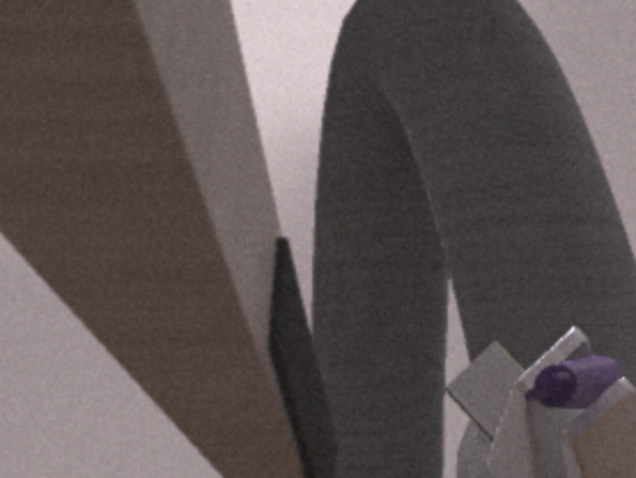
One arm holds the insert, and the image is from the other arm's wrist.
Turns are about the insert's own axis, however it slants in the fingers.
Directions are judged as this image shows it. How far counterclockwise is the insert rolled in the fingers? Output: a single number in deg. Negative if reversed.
-11
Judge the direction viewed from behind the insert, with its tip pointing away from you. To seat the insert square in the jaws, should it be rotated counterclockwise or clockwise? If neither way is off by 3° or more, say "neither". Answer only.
Clockwise
